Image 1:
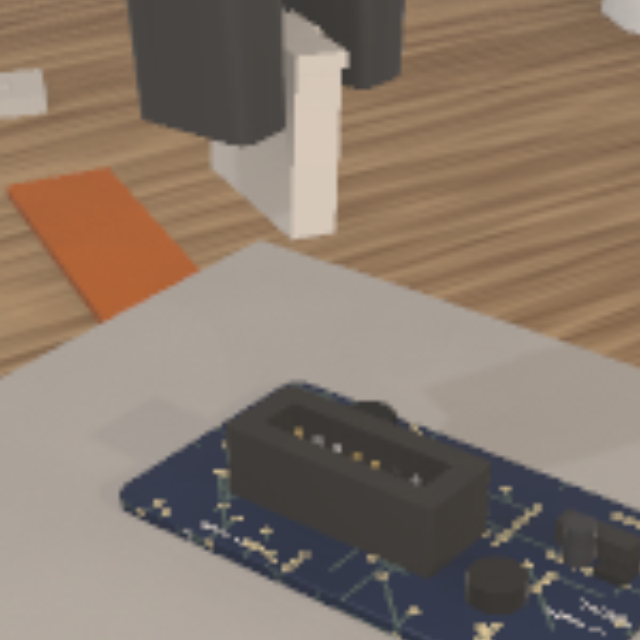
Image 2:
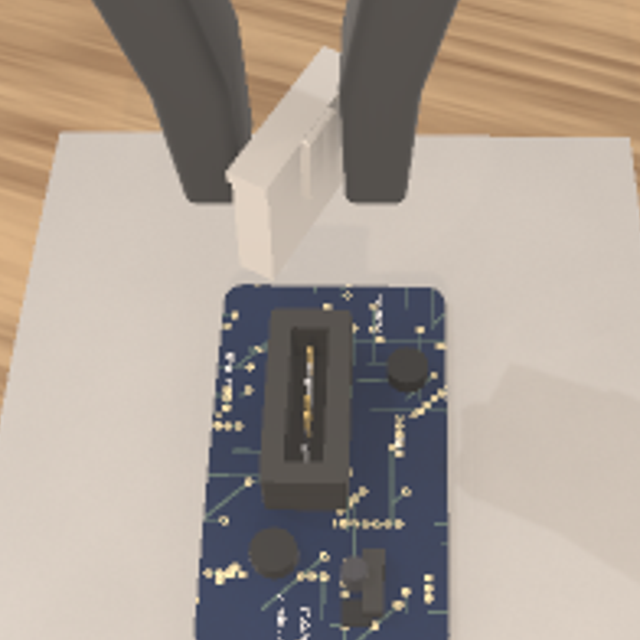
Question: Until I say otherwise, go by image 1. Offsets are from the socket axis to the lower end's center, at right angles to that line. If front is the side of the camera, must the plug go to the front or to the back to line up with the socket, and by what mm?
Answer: To the front, 8 mm.
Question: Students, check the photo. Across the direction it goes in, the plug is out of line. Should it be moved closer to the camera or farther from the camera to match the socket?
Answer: Closer
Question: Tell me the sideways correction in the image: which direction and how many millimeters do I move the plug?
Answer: Right, 10 mm
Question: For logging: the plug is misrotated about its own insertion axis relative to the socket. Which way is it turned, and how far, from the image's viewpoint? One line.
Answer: clockwise 27 degrees
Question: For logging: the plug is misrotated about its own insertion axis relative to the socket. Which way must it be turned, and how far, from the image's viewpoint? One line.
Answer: counterclockwise 27 degrees
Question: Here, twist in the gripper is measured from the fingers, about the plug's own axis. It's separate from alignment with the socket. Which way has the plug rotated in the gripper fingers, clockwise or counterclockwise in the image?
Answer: Clockwise
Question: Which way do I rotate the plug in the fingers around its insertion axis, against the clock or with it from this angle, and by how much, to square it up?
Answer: Against the clock, 27°
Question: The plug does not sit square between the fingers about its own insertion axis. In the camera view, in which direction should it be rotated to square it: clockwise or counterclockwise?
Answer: Counterclockwise
